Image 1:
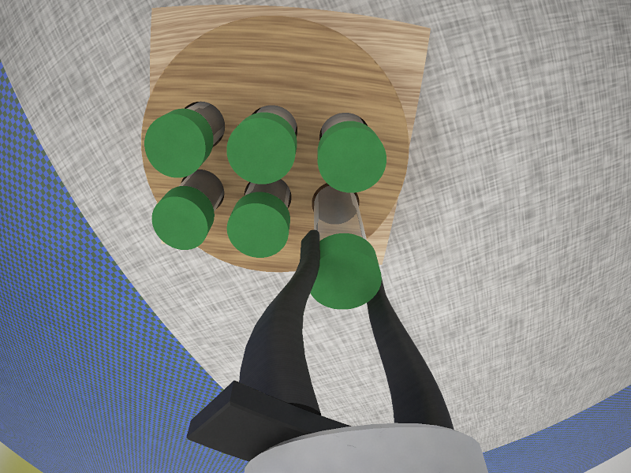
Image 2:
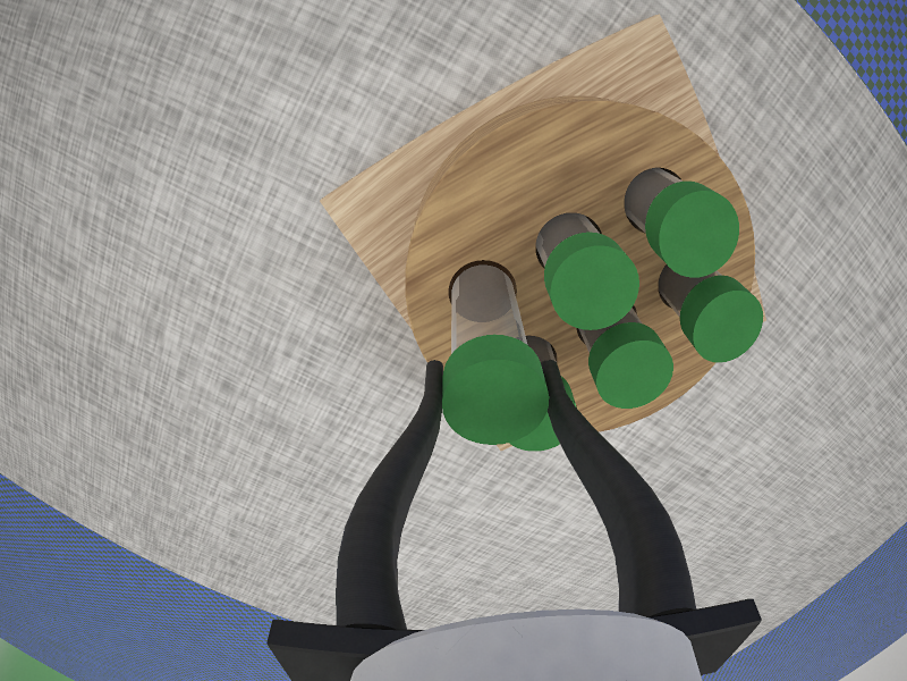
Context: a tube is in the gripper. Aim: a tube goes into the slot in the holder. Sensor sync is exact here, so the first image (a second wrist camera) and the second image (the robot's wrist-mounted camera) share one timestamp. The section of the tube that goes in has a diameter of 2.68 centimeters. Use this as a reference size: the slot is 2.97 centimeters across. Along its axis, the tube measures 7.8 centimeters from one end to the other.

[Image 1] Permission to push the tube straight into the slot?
Yes. It's lined up and straight, so guide it straight in.
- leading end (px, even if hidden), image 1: (335, 204)
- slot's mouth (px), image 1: (335, 203)
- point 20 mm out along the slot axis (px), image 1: (337, 218)
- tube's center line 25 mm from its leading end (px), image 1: (337, 223)
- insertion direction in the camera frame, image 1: [0.00, -0.51, 0.86]
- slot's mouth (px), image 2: (482, 292)
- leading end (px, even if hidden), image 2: (482, 292)
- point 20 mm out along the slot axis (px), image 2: (485, 313)
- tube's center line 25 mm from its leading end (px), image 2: (486, 320)
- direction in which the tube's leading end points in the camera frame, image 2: [0.00, -0.51, 0.86]
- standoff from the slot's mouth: 0.8 mm
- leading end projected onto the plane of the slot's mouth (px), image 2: (482, 292)
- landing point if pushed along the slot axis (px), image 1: (335, 203)
